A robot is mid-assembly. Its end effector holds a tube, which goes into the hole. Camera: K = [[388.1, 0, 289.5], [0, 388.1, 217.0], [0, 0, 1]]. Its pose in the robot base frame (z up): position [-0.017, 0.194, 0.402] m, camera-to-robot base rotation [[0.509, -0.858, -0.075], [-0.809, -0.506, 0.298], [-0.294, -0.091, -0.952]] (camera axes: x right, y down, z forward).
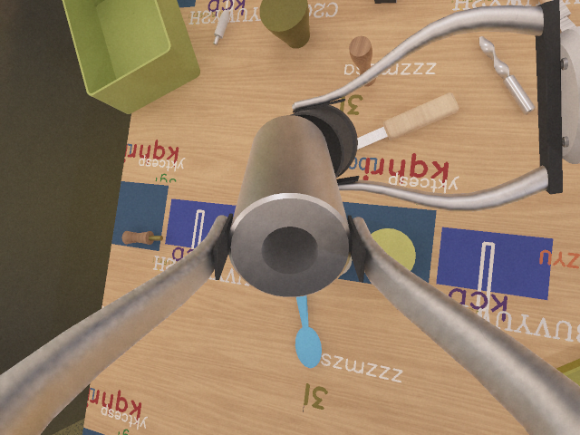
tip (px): (289, 153)
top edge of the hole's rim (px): (305, 114)
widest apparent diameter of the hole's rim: 75 px
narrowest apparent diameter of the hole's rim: 70 px
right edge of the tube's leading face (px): (327, 151)
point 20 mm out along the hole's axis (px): (292, 161)
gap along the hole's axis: 16.0 mm
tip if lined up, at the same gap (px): (295, 159)
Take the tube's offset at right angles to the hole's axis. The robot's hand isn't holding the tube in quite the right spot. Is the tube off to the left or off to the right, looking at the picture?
It's off to the left.
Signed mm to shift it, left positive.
-3.0 mm
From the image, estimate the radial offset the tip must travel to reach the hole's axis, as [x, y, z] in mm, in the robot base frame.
[-1.2, -3.8, -1.2]
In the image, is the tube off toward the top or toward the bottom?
Top
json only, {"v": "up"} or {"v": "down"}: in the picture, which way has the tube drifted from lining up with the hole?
{"v": "up"}
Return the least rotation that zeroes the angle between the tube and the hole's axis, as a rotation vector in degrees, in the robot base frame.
[-19, 0, -9]
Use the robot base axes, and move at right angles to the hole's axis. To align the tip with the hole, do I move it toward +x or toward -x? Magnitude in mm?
1.2 mm -x
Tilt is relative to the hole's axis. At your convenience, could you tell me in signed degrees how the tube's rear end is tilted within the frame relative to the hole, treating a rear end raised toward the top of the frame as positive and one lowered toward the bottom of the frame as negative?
-7.3°
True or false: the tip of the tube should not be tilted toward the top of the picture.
True
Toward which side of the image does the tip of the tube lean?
Left
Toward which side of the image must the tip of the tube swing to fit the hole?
Right
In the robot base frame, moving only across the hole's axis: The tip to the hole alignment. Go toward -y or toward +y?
-y
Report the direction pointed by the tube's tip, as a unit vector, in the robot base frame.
[0.35, 0.51, -0.79]
